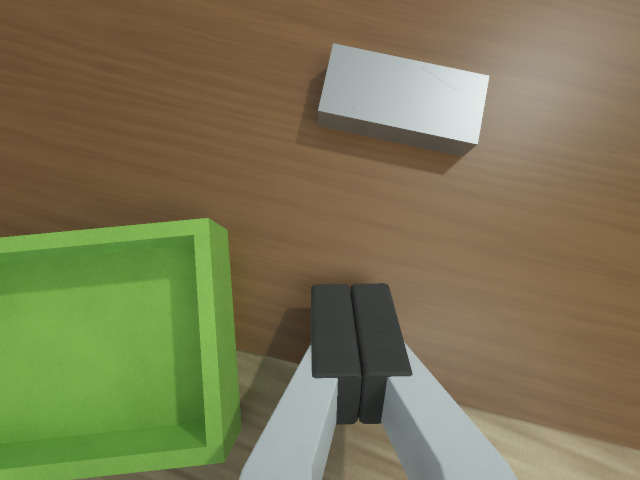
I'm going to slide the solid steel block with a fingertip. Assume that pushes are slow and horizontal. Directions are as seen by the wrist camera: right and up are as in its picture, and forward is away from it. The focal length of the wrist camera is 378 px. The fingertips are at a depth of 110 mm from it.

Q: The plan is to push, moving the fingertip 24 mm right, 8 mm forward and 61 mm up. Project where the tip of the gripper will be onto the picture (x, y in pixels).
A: (425, 108)

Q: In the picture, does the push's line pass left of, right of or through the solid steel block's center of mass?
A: Right of it

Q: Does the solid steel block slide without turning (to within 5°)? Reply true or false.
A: false
